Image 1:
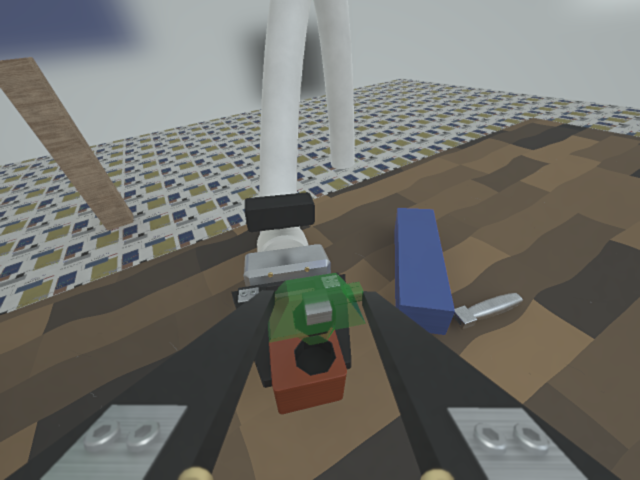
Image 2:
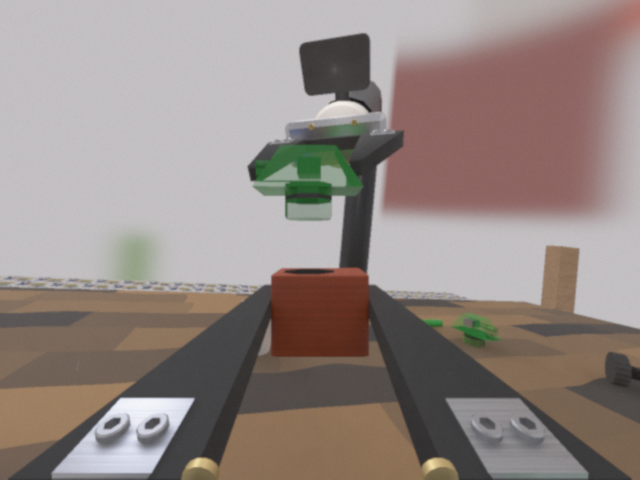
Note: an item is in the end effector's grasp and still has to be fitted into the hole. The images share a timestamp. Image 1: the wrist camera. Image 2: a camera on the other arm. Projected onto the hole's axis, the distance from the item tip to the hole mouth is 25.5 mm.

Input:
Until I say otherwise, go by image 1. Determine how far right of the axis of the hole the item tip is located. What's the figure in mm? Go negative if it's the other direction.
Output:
-0.3
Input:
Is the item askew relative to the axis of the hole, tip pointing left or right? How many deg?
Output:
0°
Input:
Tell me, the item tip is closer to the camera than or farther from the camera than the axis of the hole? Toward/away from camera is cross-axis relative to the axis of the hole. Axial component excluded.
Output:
Farther
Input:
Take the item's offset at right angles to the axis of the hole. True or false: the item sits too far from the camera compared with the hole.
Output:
True
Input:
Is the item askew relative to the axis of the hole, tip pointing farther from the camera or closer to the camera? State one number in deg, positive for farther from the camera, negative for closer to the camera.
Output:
0
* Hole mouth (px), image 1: (314, 354)
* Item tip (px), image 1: (314, 326)
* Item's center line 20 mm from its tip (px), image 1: (313, 304)
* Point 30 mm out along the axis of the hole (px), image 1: (314, 325)
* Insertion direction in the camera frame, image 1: [-0.01, 0.79, 0.62]
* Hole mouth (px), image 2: (309, 271)
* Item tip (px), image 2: (308, 219)
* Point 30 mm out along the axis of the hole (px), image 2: (309, 210)
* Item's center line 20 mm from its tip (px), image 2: (308, 178)
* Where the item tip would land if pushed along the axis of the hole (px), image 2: (308, 271)
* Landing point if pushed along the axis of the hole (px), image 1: (314, 350)
